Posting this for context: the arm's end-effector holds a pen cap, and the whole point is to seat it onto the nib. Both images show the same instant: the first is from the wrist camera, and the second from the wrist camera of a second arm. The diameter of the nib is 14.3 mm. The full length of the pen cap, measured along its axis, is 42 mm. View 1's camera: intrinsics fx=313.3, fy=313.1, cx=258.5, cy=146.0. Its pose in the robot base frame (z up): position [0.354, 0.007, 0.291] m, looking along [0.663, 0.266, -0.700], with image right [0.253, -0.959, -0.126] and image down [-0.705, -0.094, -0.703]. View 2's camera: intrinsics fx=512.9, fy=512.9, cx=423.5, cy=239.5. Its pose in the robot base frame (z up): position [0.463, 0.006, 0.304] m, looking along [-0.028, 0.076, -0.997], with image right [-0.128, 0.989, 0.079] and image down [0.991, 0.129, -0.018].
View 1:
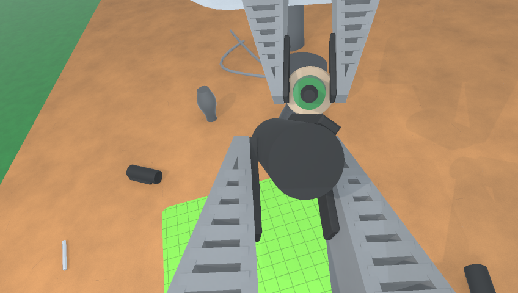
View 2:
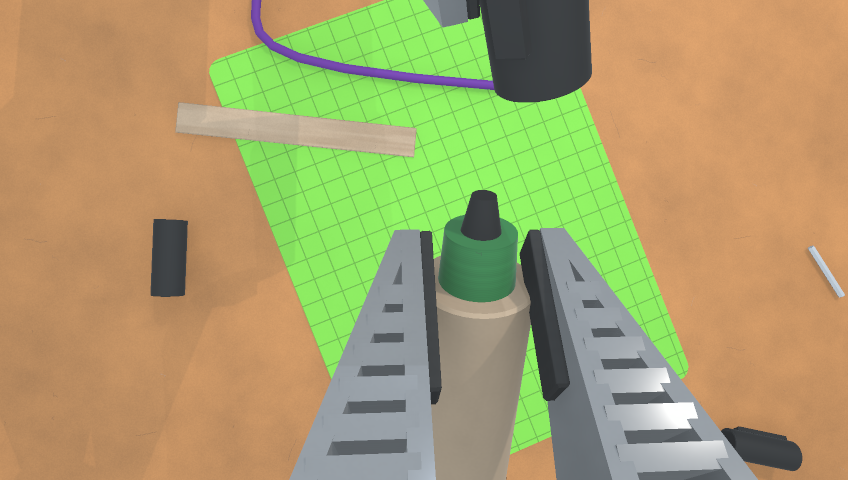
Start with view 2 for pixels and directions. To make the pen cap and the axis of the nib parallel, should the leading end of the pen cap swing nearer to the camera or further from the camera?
nearer

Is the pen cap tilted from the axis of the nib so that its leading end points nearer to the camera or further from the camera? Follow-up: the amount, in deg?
further, 11°

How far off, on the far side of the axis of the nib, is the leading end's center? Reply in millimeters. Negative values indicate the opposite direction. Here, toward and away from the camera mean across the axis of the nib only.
17.3

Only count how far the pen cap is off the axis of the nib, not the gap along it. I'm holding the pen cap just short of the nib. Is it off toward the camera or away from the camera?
It's off away from the camera.

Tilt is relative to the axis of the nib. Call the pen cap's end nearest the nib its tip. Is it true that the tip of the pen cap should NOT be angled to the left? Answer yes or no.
no

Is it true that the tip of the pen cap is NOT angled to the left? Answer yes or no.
yes

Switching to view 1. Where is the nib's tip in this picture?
(309, 95)

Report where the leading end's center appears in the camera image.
(275, 142)

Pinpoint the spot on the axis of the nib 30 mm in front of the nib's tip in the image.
(308, 104)

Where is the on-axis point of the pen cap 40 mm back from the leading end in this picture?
(304, 160)

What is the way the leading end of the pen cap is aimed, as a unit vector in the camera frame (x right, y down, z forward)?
[-0.12, -0.11, 0.99]

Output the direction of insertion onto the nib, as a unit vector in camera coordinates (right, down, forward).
[0.16, -0.24, 0.96]

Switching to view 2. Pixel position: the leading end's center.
(542, 80)

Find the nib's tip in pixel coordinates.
(484, 195)

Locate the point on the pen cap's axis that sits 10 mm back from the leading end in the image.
(535, 24)

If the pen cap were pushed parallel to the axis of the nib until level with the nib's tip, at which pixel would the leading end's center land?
(531, 162)

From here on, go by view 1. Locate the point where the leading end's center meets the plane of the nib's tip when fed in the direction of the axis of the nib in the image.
(279, 133)

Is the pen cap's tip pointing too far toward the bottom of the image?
Yes

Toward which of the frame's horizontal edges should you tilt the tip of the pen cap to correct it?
Toward the top edge

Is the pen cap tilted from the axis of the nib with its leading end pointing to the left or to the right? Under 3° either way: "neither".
left
